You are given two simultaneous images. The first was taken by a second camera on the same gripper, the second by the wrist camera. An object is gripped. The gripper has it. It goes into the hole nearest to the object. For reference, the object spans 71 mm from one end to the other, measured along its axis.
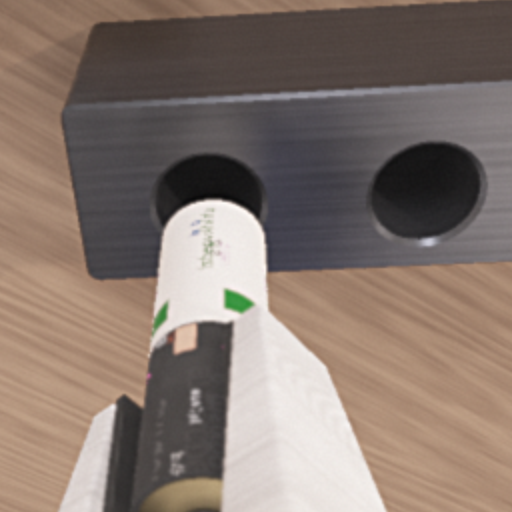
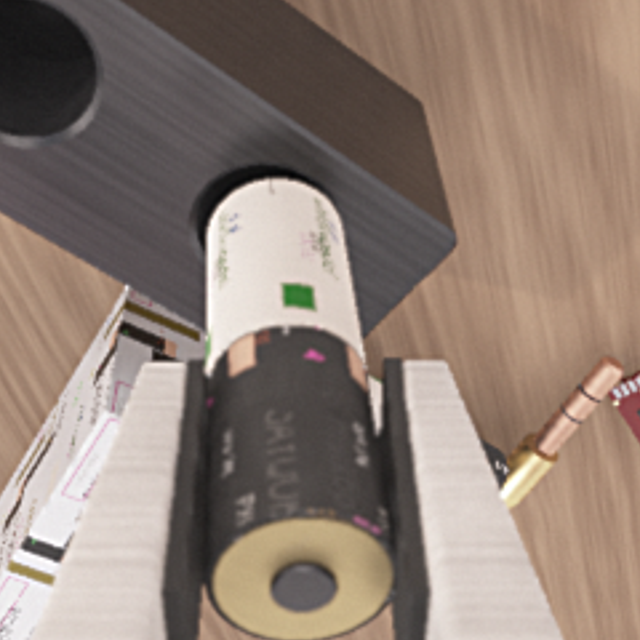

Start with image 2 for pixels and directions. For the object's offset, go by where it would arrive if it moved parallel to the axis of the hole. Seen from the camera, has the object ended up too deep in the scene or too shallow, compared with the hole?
Too shallow
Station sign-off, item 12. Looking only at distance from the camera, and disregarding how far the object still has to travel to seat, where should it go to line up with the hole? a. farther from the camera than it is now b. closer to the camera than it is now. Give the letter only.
a
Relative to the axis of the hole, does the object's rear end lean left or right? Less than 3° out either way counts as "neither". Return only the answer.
neither
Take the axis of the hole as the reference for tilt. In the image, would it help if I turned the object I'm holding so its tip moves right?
Yes
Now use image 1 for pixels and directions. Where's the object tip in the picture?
(213, 243)
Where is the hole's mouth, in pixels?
(208, 206)
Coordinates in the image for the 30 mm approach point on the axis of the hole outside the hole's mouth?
(208, 288)
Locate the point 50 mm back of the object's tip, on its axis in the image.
(207, 419)
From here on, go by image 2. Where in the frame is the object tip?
(275, 237)
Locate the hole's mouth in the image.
(264, 229)
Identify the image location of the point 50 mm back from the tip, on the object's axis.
(292, 453)
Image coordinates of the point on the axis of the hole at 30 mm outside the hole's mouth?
(263, 339)
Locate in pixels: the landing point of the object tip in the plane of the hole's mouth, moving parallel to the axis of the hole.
(275, 210)
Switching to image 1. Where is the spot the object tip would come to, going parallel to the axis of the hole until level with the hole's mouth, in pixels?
(213, 222)
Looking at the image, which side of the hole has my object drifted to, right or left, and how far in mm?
Right, 1.0 mm
